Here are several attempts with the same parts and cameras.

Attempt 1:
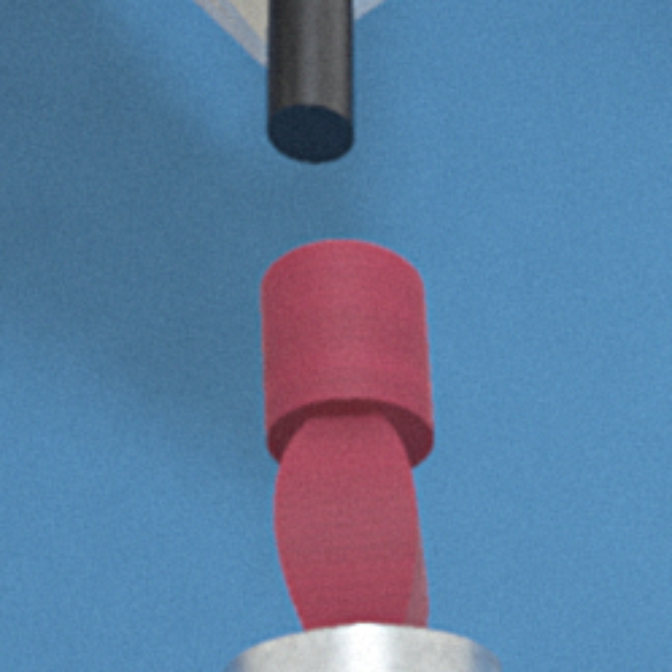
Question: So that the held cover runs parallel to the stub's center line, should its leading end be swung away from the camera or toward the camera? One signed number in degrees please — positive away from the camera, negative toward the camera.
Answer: -4

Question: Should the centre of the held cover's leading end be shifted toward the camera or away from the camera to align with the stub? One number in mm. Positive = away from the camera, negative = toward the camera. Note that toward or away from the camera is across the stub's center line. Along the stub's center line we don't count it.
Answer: 1
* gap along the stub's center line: 12 mm

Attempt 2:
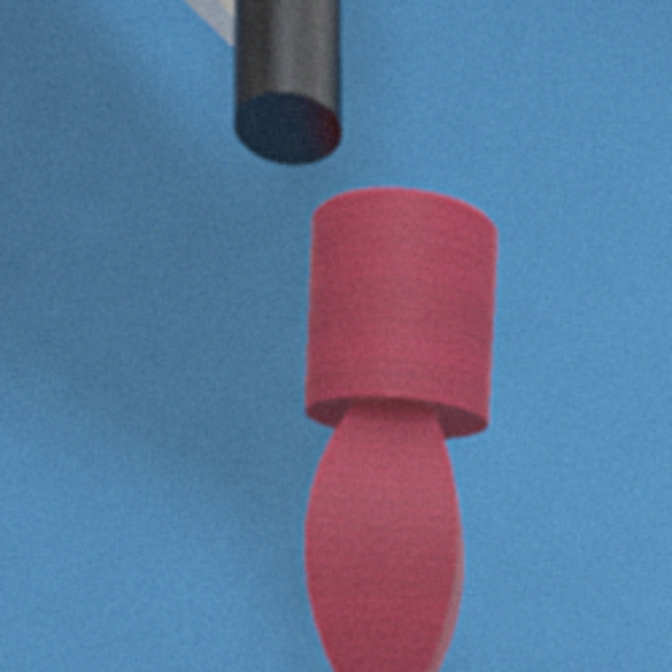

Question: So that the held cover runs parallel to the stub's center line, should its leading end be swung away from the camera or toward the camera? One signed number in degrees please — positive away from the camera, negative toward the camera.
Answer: 14

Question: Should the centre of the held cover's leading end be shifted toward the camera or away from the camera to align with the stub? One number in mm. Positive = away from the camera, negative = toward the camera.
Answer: -3
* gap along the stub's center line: 3 mm

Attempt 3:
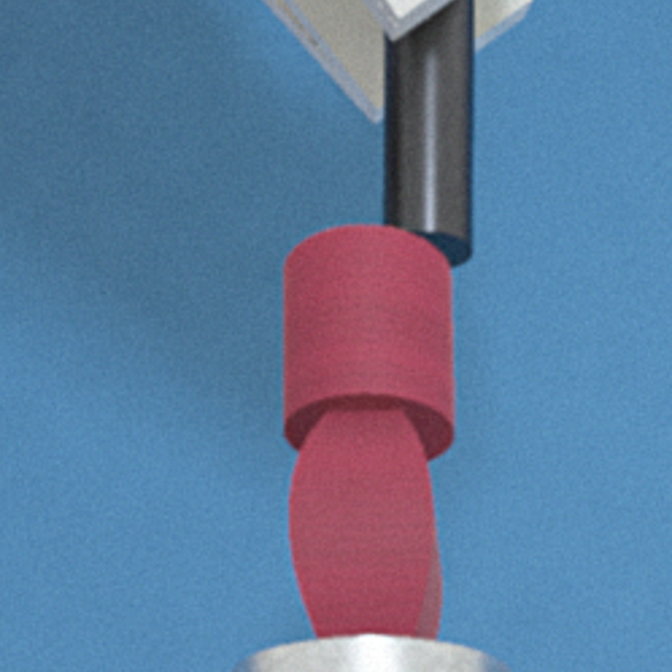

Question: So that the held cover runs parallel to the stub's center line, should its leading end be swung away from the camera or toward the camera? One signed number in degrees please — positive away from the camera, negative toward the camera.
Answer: -9

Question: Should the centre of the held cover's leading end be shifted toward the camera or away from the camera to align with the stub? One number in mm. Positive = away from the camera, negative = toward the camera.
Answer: 1
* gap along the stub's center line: 2 mm

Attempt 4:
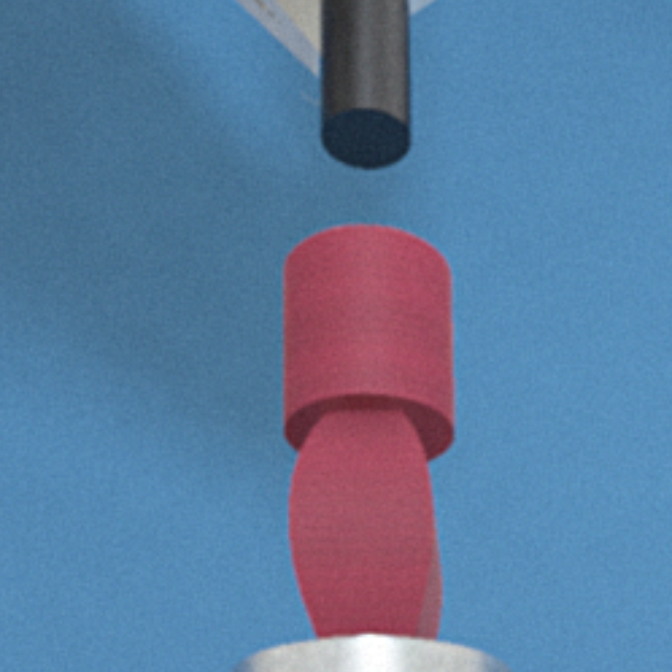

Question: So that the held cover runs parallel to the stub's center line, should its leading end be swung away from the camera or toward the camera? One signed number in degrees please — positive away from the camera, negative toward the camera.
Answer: 0

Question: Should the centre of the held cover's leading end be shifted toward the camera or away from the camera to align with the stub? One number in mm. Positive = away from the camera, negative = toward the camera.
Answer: 0
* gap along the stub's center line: 9 mm

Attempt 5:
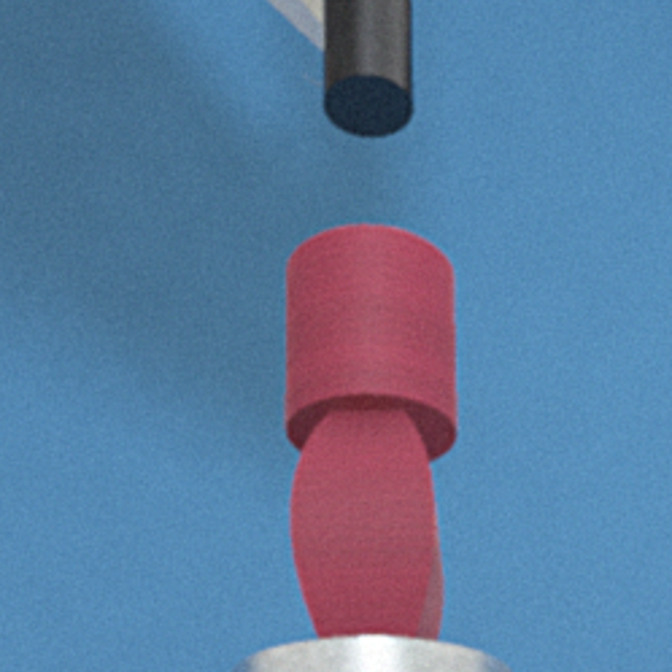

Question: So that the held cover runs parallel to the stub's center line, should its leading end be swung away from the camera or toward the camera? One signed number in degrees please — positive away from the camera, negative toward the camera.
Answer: 0

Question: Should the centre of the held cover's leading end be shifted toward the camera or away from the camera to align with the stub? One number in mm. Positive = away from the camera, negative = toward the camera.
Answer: 0
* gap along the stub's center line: 12 mm

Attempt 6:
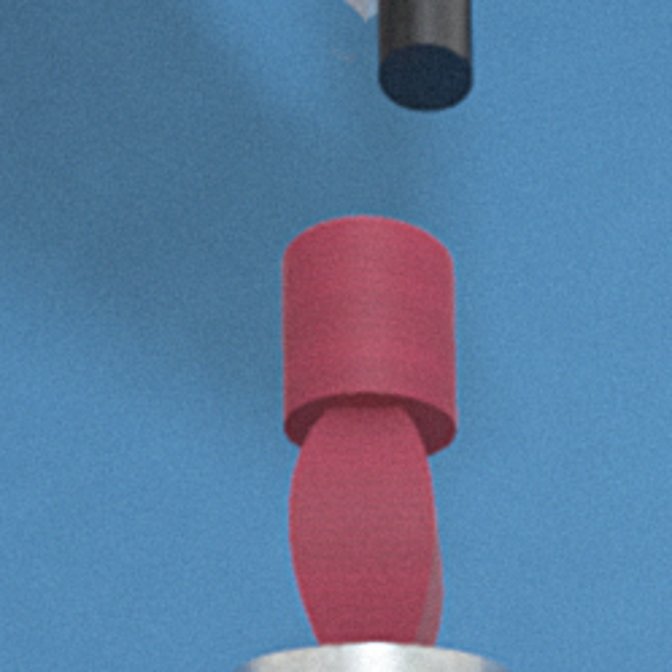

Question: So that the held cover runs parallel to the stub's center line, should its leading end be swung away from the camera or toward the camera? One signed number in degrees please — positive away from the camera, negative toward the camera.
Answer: 2

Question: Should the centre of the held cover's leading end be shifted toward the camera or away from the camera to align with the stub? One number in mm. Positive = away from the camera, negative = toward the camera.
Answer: -4
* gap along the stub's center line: 10 mm

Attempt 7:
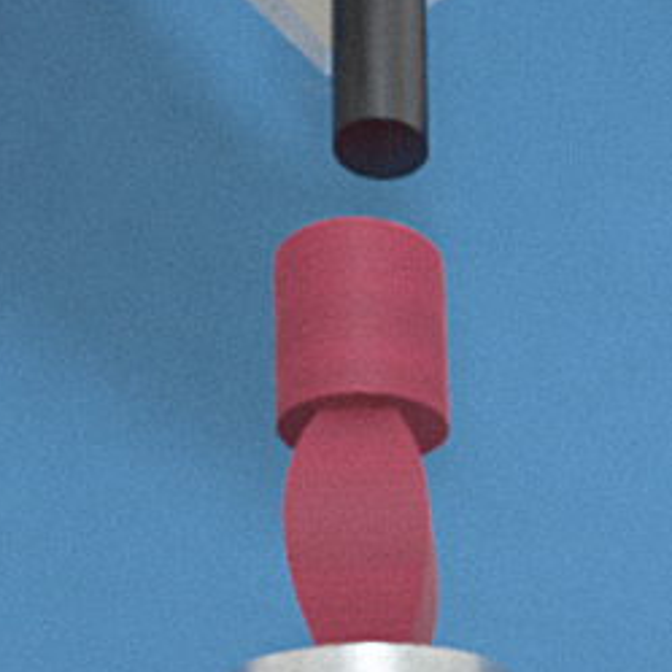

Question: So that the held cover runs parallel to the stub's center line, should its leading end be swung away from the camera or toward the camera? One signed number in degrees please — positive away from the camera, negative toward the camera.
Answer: 1

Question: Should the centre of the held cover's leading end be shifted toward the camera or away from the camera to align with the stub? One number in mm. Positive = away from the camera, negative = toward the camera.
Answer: -3
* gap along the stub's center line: 5 mm

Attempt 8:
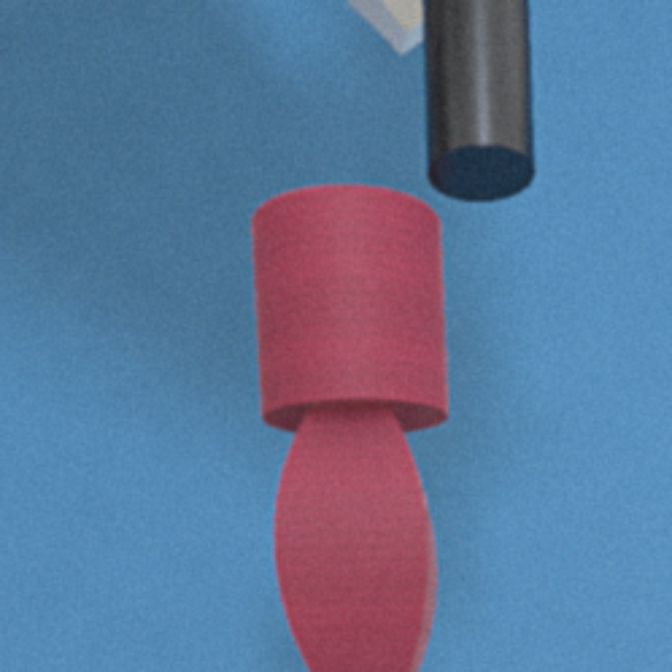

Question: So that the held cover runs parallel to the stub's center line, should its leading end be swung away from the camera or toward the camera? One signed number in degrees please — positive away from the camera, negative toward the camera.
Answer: 8

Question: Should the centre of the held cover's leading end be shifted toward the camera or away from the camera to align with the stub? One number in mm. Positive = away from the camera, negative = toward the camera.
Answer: -3
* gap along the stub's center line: 1 mm
